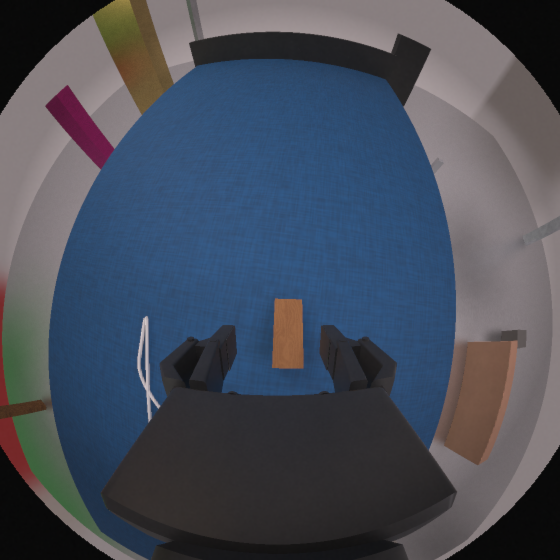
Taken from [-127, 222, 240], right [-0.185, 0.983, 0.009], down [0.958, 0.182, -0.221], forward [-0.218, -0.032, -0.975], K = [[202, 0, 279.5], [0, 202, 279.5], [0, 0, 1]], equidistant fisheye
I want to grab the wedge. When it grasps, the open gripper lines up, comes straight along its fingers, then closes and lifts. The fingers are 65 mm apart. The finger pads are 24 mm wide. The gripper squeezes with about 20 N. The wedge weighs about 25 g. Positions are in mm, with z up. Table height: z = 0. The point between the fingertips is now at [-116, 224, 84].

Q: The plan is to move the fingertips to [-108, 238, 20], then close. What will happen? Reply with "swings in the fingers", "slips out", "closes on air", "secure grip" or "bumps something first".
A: secure grip

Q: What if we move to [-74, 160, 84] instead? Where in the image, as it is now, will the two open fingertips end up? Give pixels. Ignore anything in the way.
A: [158, 366] and [228, 375]

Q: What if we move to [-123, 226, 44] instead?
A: [247, 329] and [315, 329]

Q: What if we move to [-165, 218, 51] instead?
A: [247, 285] and [315, 285]

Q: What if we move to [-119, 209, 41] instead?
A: [230, 330] and [296, 330]
